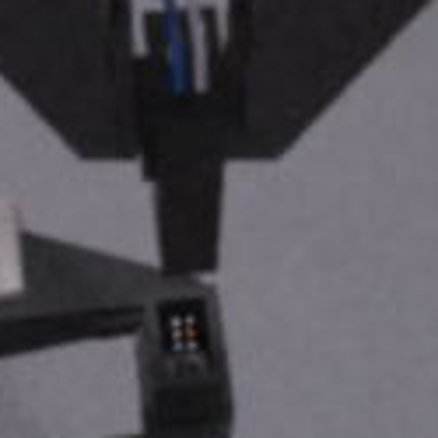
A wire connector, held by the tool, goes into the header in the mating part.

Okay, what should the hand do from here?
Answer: It's lined up and straight, so push it straight in.

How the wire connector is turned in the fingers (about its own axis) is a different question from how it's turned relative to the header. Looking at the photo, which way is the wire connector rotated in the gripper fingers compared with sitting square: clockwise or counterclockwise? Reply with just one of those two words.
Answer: counterclockwise

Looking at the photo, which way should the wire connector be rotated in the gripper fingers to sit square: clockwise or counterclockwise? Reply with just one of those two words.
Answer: clockwise

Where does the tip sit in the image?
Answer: (184, 236)

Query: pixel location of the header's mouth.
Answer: (184, 334)

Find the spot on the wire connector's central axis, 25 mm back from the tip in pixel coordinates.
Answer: (186, 78)

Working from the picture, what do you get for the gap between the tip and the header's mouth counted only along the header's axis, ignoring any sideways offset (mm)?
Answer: 23 mm

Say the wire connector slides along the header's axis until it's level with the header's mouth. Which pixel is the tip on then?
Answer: (183, 334)
